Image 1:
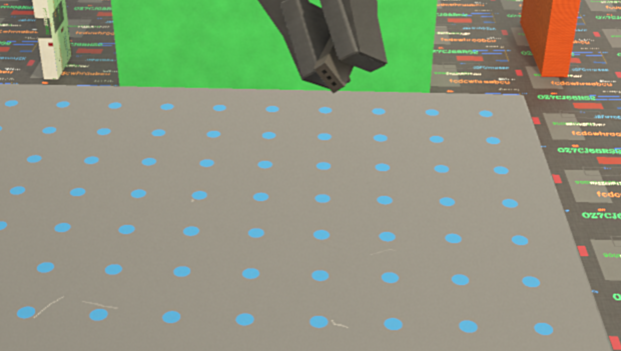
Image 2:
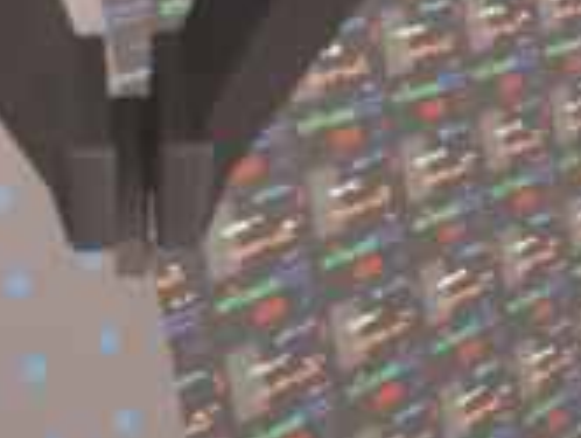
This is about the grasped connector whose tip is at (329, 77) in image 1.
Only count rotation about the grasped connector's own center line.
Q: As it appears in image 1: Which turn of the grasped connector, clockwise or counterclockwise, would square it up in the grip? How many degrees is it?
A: clockwise, 7.6 deg
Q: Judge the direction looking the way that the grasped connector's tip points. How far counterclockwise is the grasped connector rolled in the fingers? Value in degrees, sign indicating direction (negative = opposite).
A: -7.6
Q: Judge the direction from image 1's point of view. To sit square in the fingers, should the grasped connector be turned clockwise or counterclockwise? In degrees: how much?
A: clockwise, 7.6 deg
